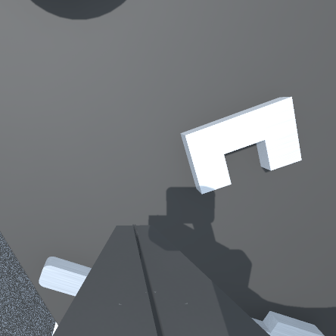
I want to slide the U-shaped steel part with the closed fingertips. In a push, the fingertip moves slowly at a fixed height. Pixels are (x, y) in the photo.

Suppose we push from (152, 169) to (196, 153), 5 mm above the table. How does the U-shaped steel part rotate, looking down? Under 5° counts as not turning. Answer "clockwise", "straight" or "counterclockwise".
straight
